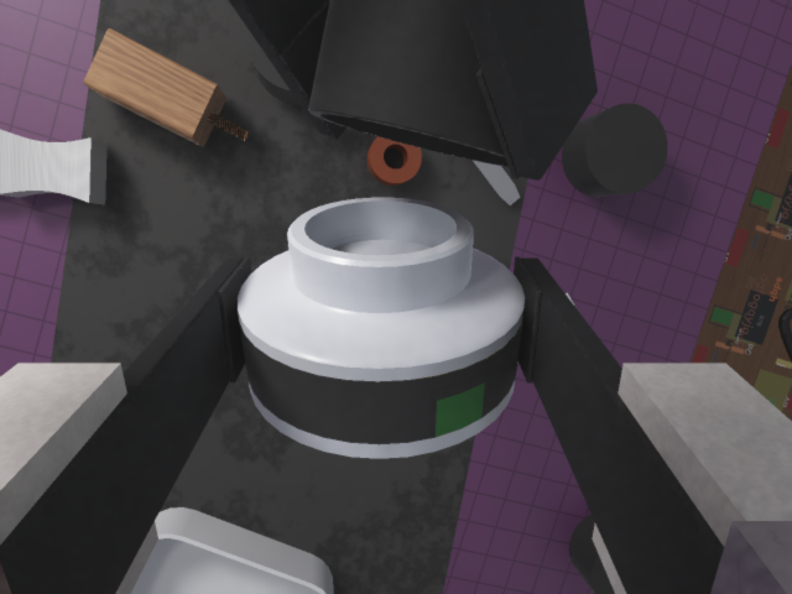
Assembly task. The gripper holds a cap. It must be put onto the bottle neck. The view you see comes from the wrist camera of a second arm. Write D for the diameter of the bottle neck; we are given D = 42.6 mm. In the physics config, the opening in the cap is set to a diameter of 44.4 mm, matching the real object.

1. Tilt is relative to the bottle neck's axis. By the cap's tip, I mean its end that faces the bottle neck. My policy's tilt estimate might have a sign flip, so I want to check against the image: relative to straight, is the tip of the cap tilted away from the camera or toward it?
The tip is tilted toward the camera.

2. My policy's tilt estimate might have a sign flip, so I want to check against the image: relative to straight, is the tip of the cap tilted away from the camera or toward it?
The tip is tilted toward the camera.

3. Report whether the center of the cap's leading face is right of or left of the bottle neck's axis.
Right

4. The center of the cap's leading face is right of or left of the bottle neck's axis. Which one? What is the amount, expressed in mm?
9.0 mm right

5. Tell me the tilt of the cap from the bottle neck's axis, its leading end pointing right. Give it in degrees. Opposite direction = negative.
-14

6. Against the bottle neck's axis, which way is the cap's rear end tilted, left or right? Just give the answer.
Right

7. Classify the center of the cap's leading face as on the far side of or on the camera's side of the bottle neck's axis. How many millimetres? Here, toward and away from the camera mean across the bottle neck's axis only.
0.9 mm to the far side

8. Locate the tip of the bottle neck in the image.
[380, 224]

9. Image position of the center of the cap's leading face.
[421, 141]

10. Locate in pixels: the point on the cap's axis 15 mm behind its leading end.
[439, 70]

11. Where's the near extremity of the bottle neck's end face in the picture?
[377, 261]

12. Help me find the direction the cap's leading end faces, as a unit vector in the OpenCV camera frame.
[-0.24, 0.95, 0.21]

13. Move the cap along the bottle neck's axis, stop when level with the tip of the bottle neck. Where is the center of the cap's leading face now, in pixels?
[419, 223]

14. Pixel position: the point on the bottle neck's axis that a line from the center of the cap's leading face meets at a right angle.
[379, 142]
